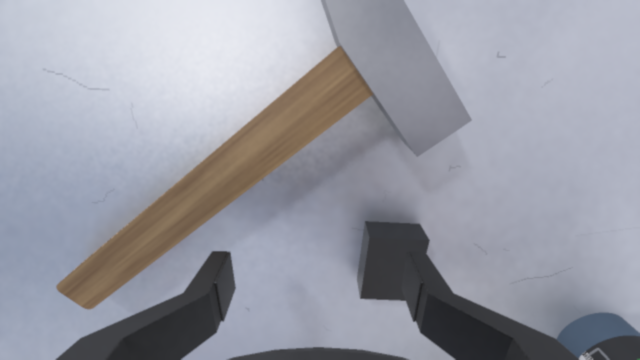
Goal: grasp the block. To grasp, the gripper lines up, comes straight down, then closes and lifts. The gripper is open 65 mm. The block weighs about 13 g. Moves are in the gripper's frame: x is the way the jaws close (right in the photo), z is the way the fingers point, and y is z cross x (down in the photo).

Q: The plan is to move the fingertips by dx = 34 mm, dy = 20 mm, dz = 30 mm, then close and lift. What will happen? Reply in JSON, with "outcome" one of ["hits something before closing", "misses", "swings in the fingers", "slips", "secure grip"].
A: {"outcome": "secure grip"}

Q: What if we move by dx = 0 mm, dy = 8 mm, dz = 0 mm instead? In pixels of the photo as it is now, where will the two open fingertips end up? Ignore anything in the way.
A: [235, 286] and [401, 287]

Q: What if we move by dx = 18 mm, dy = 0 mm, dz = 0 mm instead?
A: [281, 270] and [451, 270]
